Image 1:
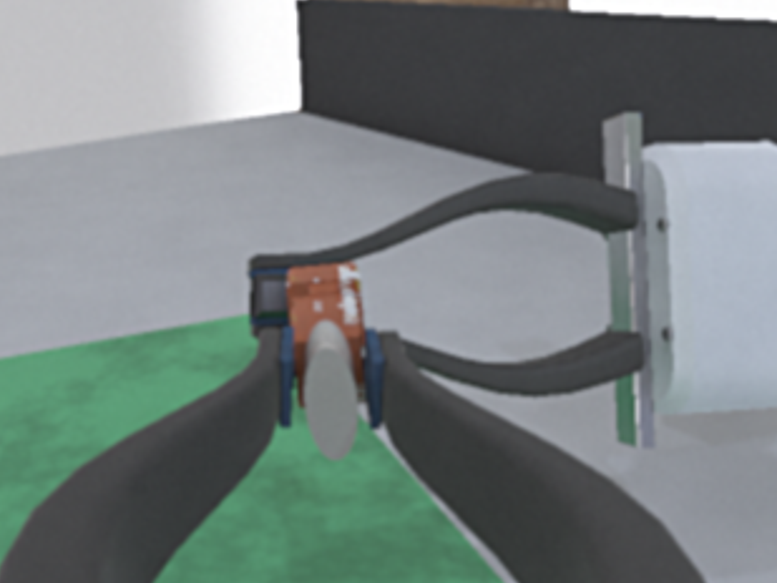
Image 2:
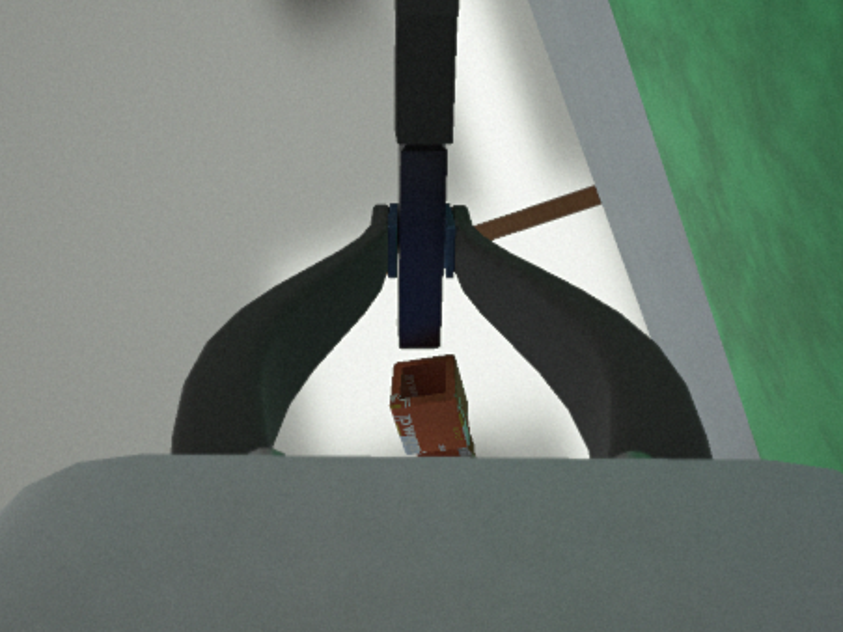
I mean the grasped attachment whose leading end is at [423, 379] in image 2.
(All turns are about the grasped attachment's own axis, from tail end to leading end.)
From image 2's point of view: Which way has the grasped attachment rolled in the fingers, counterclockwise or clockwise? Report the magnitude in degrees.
Clockwise, 6°
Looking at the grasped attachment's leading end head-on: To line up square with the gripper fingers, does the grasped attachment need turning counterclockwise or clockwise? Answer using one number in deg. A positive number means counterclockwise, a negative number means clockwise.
6
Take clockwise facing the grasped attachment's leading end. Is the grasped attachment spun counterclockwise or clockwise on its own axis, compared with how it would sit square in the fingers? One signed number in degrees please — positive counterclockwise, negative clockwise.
-6
